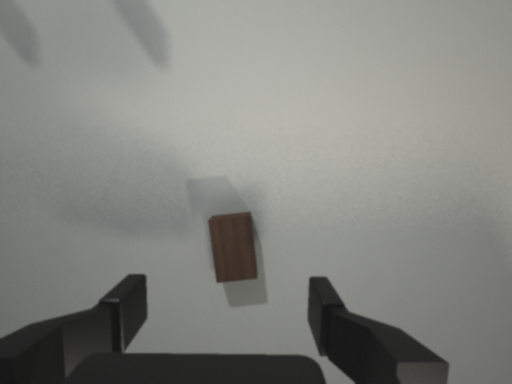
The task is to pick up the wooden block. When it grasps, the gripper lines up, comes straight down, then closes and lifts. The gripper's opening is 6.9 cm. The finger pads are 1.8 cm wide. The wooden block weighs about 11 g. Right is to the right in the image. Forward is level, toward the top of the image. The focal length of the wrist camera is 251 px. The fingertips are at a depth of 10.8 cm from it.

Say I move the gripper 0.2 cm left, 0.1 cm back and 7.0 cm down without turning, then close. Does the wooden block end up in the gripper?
Yes.

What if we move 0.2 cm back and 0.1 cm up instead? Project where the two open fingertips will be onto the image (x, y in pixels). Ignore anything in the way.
(147, 302) and (308, 304)

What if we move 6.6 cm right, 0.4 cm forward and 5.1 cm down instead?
(286, 247) and (394, 249)
